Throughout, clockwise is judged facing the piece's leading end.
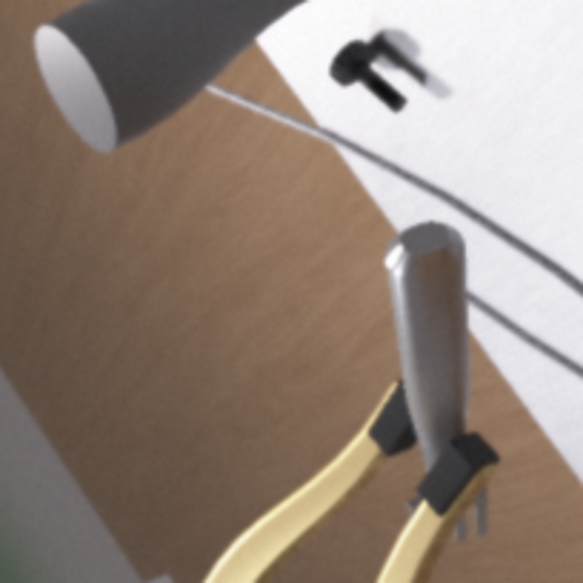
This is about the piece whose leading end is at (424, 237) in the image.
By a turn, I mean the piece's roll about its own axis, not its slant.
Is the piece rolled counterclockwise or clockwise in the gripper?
clockwise
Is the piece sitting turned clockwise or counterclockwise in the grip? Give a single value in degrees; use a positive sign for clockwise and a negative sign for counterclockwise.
+22
